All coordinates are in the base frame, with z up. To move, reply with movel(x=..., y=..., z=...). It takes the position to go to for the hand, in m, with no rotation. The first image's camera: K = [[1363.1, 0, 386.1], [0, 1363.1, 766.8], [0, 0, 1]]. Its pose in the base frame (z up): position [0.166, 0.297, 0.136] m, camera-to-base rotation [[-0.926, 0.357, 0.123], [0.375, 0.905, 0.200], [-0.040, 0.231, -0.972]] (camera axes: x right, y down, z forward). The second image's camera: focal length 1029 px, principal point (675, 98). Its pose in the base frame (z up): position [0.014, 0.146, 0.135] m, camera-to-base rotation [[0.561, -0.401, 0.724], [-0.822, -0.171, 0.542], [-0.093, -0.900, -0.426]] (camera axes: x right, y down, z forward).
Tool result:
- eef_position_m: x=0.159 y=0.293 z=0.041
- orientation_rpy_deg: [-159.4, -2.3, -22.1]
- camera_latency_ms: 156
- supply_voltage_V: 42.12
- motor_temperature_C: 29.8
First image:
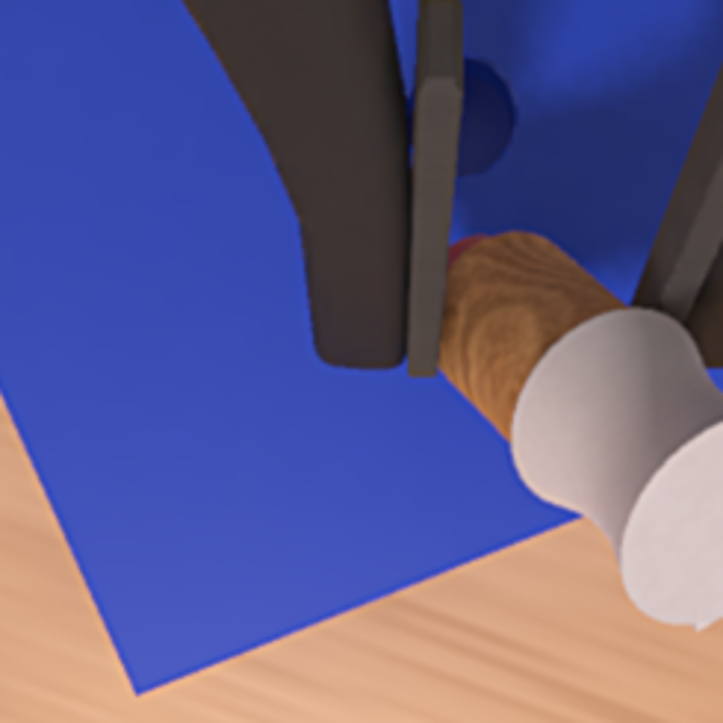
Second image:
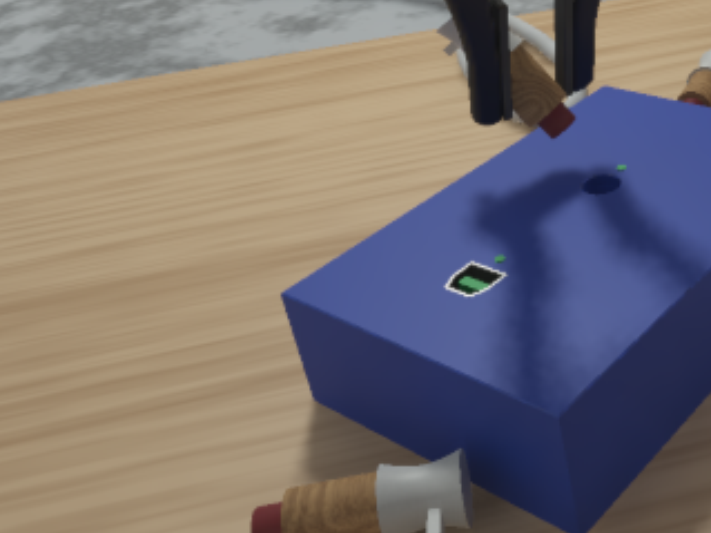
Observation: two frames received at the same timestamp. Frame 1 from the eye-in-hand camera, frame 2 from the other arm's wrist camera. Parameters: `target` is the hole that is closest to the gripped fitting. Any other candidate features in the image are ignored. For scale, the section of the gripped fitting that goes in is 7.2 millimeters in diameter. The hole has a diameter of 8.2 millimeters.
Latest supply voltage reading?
42.12 V
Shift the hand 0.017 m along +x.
movel(x=0.176, y=0.293, z=0.041)
